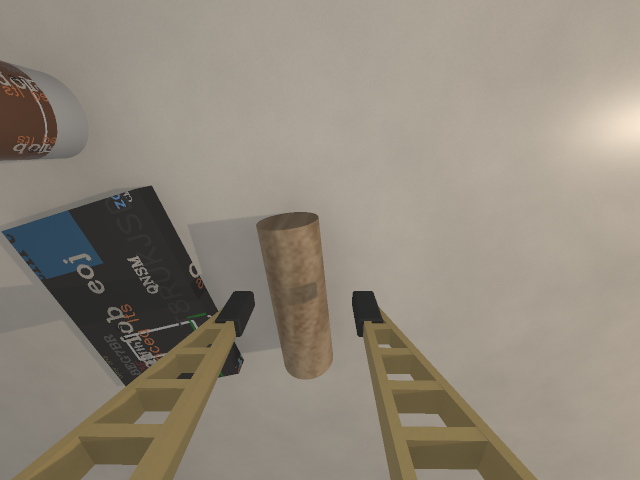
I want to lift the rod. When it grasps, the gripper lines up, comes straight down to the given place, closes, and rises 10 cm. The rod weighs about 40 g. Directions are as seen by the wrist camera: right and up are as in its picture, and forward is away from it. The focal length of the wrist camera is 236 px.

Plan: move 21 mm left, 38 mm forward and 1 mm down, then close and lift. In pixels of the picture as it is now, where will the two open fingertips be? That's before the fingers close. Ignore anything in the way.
[238, 284] and [309, 284]

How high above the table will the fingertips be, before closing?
5 mm

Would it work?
No.

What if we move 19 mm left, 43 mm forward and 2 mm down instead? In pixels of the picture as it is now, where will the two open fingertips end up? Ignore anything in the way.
[244, 284] and [312, 284]

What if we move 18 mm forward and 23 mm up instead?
[264, 245] and [347, 245]

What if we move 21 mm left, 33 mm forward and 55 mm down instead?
[234, 379] and [308, 379]

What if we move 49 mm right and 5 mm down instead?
[366, 310] and [464, 310]

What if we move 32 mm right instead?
[326, 298] and [424, 298]

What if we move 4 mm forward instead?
[257, 296] and [350, 296]

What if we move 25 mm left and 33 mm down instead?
[199, 372] and [296, 373]
